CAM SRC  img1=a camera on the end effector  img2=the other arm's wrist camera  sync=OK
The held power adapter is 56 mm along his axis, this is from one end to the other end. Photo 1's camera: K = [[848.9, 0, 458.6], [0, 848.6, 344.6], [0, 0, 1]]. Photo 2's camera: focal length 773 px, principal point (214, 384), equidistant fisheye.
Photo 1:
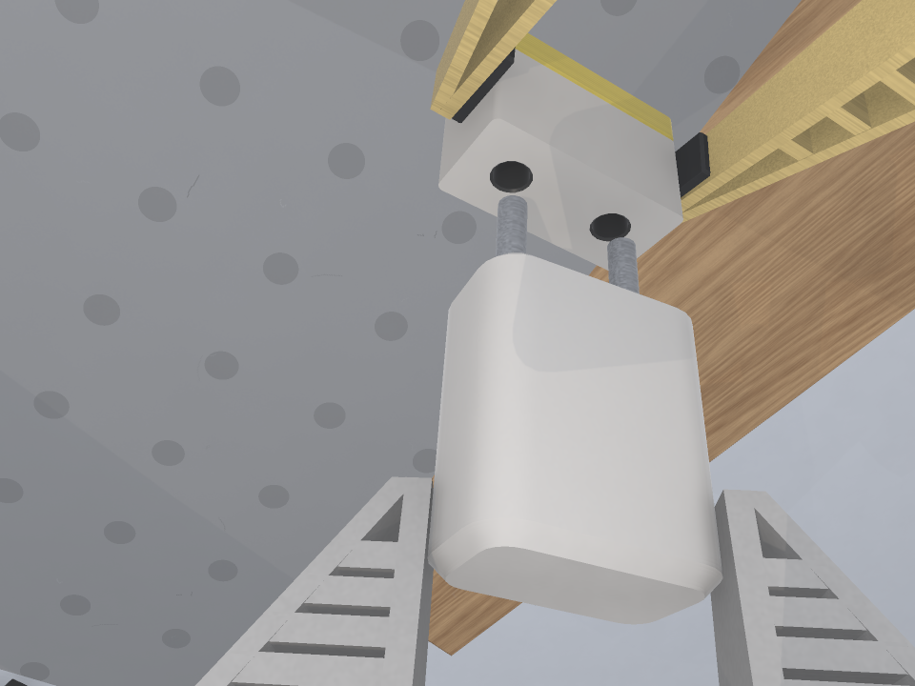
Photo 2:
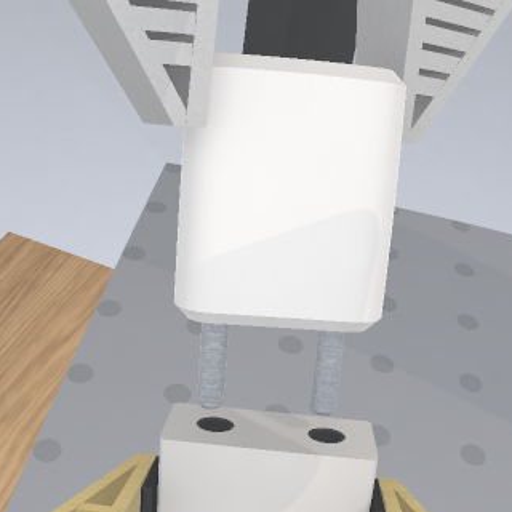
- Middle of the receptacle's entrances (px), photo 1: (562, 203)
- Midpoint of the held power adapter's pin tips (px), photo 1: (568, 224)
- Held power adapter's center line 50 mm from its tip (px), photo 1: (573, 535)
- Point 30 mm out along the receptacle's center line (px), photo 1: (564, 365)
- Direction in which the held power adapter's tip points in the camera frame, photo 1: [0.06, -0.82, 0.57]
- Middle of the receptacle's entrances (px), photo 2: (270, 430)
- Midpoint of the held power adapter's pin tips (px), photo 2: (266, 408)
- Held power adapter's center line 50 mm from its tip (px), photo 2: (292, 103)
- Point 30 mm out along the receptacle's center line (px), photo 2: (287, 255)
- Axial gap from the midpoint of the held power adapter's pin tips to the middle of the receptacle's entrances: 3.9 mm
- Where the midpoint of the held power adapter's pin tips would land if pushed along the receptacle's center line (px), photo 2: (264, 429)
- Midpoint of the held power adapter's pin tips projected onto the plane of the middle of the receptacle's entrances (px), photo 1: (567, 206)
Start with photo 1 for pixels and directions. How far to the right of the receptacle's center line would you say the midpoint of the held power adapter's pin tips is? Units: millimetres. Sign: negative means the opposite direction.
0.9
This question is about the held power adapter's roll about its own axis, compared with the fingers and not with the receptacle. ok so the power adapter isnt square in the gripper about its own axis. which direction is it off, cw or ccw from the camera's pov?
cw
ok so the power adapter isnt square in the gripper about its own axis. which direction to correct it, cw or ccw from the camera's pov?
ccw
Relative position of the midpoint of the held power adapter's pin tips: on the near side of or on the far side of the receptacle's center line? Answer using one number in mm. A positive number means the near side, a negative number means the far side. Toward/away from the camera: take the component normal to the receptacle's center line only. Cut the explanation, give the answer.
-0.7
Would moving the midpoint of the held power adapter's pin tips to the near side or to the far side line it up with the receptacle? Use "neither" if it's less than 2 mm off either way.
neither
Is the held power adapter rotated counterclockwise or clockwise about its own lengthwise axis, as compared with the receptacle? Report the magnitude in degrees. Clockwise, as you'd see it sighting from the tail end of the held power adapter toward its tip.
Counterclockwise, 7°
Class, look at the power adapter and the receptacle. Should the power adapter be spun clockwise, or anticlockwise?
clockwise
